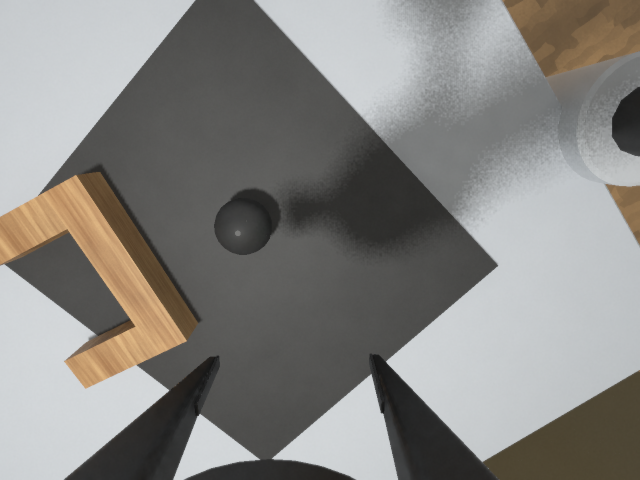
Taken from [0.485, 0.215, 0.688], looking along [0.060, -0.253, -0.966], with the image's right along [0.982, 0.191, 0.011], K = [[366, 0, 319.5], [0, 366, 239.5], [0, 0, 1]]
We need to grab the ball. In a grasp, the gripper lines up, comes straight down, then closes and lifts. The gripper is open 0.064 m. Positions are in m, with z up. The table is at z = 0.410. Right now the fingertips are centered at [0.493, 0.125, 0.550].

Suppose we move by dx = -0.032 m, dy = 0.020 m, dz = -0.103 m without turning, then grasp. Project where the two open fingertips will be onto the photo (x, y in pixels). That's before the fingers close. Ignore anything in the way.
[215, 240] and [309, 239]

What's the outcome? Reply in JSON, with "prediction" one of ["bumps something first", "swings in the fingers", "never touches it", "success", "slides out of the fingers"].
{"prediction": "slides out of the fingers"}

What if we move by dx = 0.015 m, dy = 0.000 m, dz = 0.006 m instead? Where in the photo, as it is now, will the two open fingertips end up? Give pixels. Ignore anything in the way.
[251, 375] and [405, 373]

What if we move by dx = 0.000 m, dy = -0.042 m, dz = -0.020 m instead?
[220, 408] and [345, 406]

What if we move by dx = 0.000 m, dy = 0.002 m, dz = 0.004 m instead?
[218, 362] and [371, 360]

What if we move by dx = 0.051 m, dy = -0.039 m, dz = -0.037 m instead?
[319, 397] and [433, 395]

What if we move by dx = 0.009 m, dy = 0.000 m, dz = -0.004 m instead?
[242, 359] and [388, 357]

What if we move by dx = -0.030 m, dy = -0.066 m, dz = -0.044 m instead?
[174, 405] and [284, 404]

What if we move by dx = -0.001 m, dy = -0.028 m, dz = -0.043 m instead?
[232, 359] and [346, 357]
